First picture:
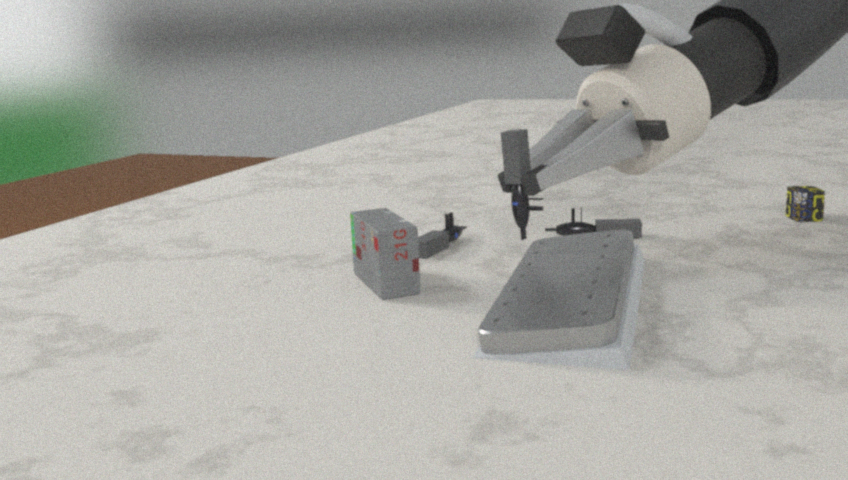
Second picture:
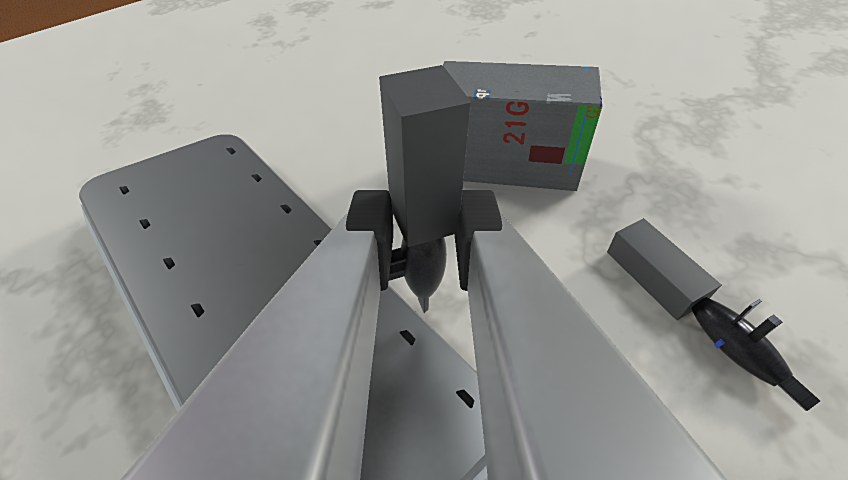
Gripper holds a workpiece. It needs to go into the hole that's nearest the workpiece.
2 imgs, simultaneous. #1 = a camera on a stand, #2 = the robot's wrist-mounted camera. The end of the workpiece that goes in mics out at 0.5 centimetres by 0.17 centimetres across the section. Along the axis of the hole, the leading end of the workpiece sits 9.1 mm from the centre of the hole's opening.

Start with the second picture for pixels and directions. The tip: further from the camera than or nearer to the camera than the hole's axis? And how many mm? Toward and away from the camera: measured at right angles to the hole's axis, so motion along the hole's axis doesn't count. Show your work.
The second picture: tip at [423, 305], hole at [408, 336]
The first picture: tip at [523, 239], hole at [535, 253]
Let g be the gap along the axis, d the offset away from the second picture's camera, and s the offset to the right in the second picture
s ≈ 3.8 mm
In the second picture it looks 8.4 mm out along the axis: 0.51 g + 0.86 d - 0.03 s = 8.4
In the first picture it looks 9.0 mm out along the axis: 0.97 g - 0.14 d + 0.2 s = 9.0
Solving: g = 9.1 mm, d = 4.5 mm
So: Further, 4.5 mm
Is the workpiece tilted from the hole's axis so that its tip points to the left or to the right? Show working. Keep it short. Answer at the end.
Tip at [423, 305]
50 mm back along its center line: [423, 158]
If it were straight, that would be at [434, 148]
The difference has a component of 11.0 px to the left
At about 5.47 px/mm, that's 11.0 / 5.47 = 2.0 mm
Its tail end leans asin(2.0 / 50) = 2° that way, so its tip points to the right
So: Right
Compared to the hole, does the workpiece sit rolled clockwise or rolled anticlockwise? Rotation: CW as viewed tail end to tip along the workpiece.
Clockwise
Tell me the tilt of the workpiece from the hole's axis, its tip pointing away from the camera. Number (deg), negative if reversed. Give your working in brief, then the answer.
If it were straight, the workpiece would be seen about 35° from end-on
It's seen about 31° from end-on
Its tail end leans 35 - 31 = 4° nearer to the camera, so its tip points further from the camera
So: 4
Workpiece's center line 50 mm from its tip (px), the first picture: [516, 154]
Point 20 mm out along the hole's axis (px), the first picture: [530, 220]
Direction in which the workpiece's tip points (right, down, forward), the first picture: [0.11, 0.97, 0.21]
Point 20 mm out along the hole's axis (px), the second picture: [409, 293]
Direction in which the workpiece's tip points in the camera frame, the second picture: [0.00, 0.65, 0.76]
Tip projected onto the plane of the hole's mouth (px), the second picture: [422, 323]
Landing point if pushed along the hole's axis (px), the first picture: [526, 254]
